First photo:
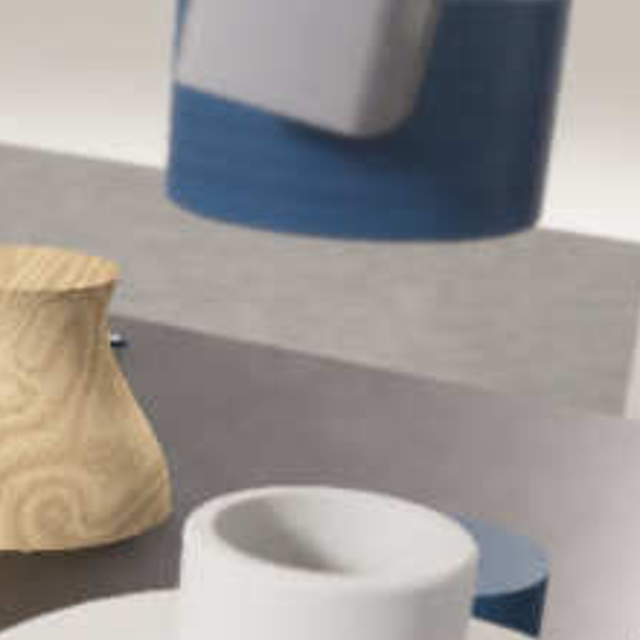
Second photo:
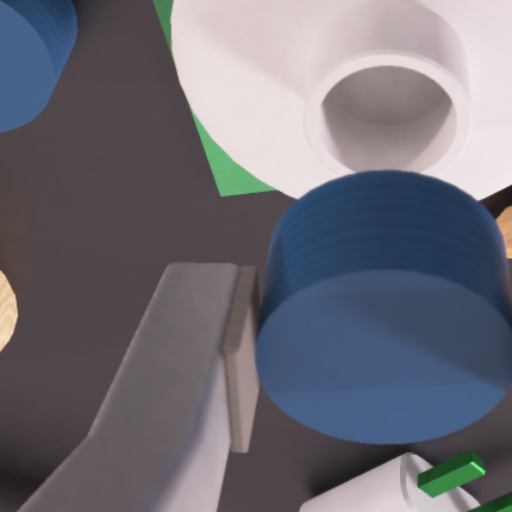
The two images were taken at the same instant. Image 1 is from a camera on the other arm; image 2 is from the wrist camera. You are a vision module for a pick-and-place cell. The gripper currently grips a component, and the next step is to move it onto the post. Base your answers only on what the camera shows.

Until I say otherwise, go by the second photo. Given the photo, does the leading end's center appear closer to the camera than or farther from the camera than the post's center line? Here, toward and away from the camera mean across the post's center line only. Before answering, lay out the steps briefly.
The second photo: leading end at [387, 260], post at [387, 124]
The first photo: leading end at [351, 204], post at [331, 532]
Let g be the gap along the axis, d the offset away from the second photo's camera, and s the offset to the right in the second photo
s ≈ 0.2 mm
In the second photo it looks 17.4 mm out along the axis: 0.59 g + 0.81 d = 17.4
In the first photo it looks 26.5 mm out along the axis: 0.94 g + 0.09 d - 0.32 s = 26.5
Solving: g = 28.2 mm, d = 1.0 mm
Answer: Farther

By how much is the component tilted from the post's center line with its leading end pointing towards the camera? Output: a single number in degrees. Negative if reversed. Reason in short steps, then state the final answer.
If it were straight, the component would be seen about 44° from end-on
It's seen about 44° from end-on
Its rear end leans 44 - 44 = 0°
Answer: 0
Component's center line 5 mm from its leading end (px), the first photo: [357, 141]
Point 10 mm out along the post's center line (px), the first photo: [342, 421]
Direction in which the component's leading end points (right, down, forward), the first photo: [-0.04, 0.91, 0.40]
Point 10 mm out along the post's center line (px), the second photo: [387, 166]
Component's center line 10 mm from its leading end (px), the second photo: [387, 317]
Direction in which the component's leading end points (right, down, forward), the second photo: [-0.01, -0.64, 0.77]
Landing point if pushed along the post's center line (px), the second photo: [389, 130]
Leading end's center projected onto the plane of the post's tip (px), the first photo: [318, 530]
